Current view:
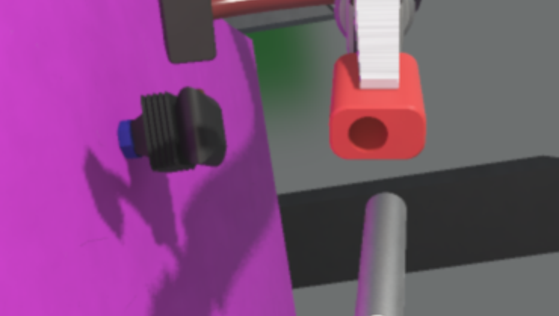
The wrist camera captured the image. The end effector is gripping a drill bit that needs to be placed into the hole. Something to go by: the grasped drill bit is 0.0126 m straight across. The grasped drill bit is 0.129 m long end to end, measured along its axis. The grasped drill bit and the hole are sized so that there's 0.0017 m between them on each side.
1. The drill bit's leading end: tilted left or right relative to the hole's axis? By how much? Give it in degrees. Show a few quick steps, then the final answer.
Leading end at (386, 207)
30 mm back along its center line: (382, 267)
If it were straight, that would be at (389, 267)
The difference has a component of 6.8 px left
At about 3.58 px/mm, that's 6.8 / 3.58 = 1.9 mm
Its rear end leans asin(1.9 / 30) = 4° that way, so its leading end points right
Answer: 4° right

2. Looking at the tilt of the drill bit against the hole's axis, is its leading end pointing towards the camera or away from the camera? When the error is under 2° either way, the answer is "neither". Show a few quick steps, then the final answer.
If it were straight, the drill bit would be seen about 34° from end-on
It's seen about 34° from end-on
Its rear end leans 34 - 34 = 0°
Answer: neither

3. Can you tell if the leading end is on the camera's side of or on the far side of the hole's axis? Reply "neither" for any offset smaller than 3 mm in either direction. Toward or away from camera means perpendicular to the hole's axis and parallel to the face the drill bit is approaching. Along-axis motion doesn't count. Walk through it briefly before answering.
Leading end at (386, 207), hole at (367, 134)
Gap along the axis ≈ 67.6 mm
Pushed straight in, it lands at (381, 111)
Its miss has a component of 22.9 px towards the camera
Scale that way ≈ 2.28 px/mm
Offset = 22.9 / 2.28 = 10.0 mm
Answer: camera's side

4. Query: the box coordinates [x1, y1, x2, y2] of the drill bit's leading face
[370, 194, 402, 220]

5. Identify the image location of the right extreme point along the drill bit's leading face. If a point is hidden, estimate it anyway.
(402, 207)

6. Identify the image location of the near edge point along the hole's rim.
(367, 116)

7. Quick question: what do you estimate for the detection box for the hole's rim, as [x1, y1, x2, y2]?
[347, 116, 387, 152]

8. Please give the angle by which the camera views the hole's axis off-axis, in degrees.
28

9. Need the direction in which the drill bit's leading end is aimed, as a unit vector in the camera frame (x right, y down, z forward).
[0.07, -0.57, 0.82]

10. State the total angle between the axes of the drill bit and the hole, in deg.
4
